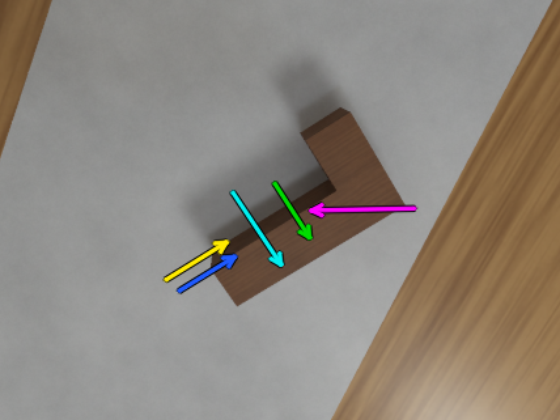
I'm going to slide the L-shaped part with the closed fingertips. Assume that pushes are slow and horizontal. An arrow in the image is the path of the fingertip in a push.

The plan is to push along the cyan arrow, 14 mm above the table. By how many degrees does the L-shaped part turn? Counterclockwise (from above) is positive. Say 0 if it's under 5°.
33
